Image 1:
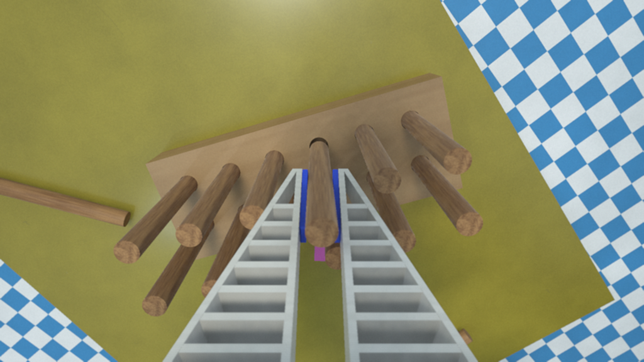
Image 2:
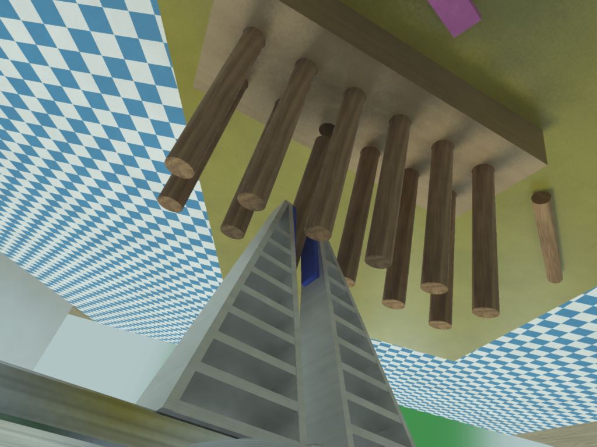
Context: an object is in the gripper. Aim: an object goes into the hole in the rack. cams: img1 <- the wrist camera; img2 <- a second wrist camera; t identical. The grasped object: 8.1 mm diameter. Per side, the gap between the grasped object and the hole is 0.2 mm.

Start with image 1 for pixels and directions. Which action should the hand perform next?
It's lined up and straight, so slide it straight in.
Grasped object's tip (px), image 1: (319, 150)
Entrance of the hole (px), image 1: (318, 146)
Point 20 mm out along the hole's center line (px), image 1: (319, 159)
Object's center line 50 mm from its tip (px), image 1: (320, 191)
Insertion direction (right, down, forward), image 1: [0.00, -0.33, 0.94]
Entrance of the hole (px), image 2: (328, 130)
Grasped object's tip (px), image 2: (324, 143)
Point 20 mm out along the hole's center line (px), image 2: (318, 165)
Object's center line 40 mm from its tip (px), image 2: (299, 221)
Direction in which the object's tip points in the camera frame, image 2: [0.26, -0.81, 0.53]
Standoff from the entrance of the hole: 7.2 mm
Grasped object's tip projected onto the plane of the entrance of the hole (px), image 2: (328, 131)
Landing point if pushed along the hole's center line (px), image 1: (319, 146)
